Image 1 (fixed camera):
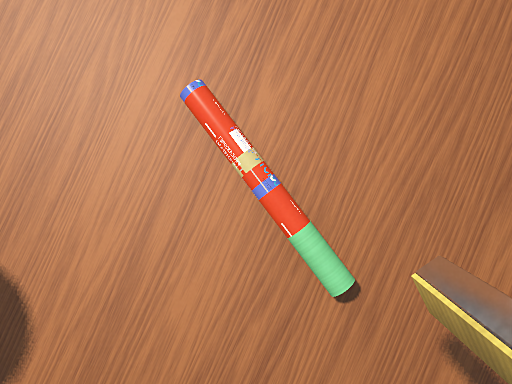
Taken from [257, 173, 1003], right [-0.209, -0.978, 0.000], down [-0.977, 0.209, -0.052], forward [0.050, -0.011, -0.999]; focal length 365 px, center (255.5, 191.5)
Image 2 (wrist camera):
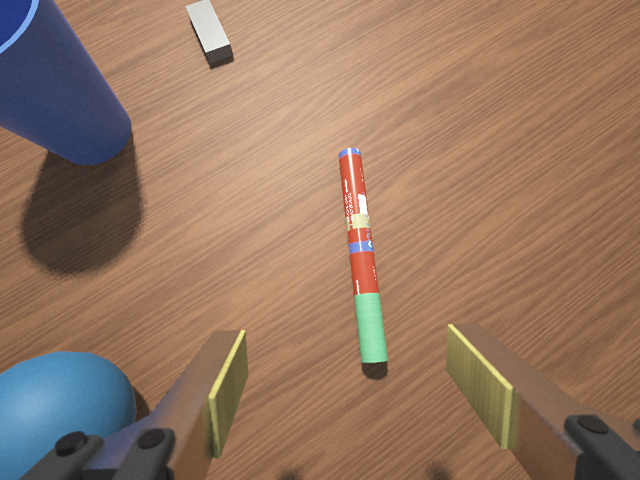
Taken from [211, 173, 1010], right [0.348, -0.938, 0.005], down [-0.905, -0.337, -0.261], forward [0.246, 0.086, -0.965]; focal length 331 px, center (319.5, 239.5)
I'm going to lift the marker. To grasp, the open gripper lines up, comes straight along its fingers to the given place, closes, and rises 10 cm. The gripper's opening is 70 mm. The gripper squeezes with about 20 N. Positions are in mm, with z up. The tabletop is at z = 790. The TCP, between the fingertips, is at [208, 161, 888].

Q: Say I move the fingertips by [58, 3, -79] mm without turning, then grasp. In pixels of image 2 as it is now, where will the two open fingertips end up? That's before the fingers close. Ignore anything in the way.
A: [305, 249] and [417, 247]

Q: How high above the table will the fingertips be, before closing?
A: 19 mm

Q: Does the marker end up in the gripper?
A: No.

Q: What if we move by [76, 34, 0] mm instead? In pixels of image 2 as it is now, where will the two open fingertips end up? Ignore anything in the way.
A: [245, 143] and [413, 139]

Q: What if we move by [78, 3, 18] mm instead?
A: [318, 136] and [512, 132]

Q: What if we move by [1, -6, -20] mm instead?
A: [271, 353] and [442, 348]

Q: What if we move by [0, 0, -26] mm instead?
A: [259, 348] and [423, 343]

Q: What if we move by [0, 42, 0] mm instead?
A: [140, 310] and [334, 305]

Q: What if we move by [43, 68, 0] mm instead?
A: [134, 184] and [309, 180]

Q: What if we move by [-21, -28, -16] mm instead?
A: [302, 434] and [489, 428]

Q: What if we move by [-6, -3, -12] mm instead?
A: [254, 368] and [437, 362]
